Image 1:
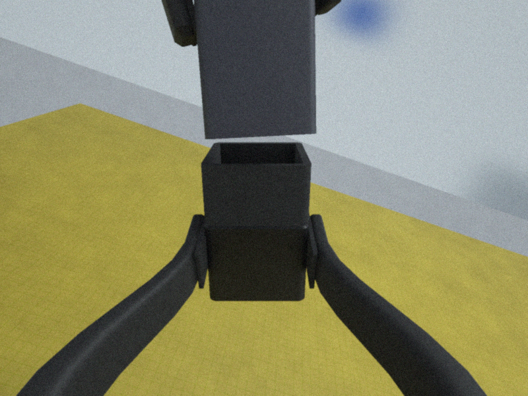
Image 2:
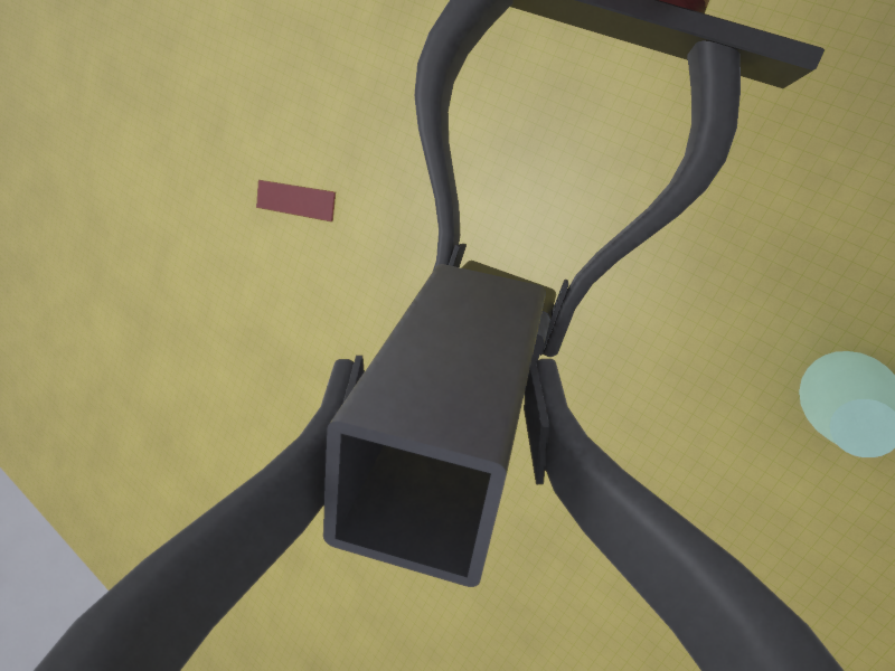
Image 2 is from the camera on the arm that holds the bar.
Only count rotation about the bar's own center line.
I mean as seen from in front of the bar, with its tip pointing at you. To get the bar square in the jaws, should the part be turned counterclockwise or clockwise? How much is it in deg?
clockwise, 8.4 deg
